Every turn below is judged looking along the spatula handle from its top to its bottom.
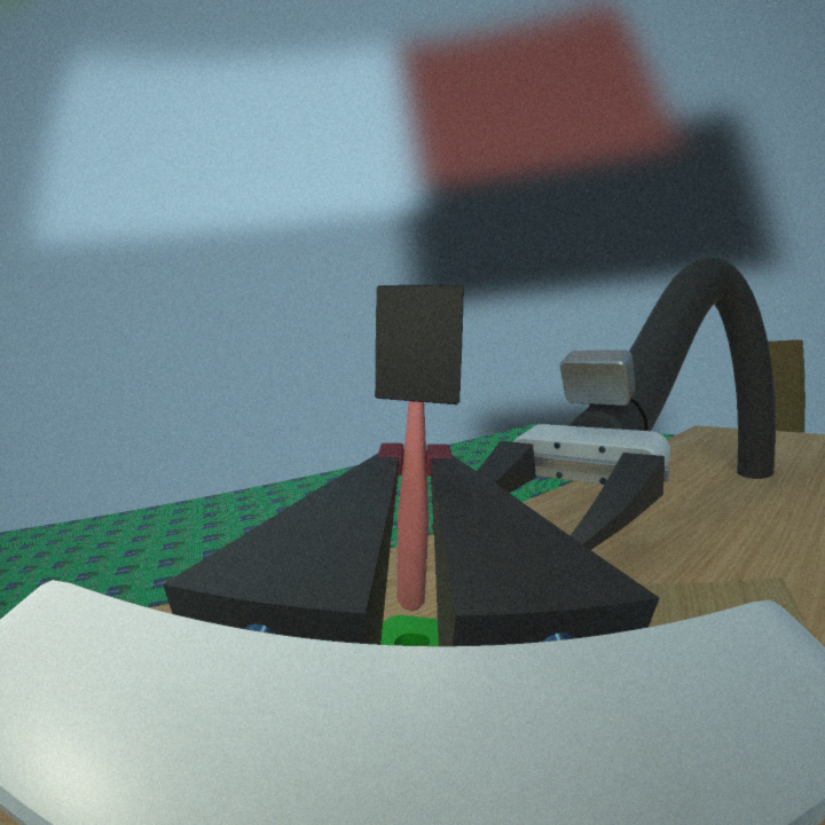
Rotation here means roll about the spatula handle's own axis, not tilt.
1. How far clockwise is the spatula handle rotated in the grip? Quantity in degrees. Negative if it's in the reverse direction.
15.7
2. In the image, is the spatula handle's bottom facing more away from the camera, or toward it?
away
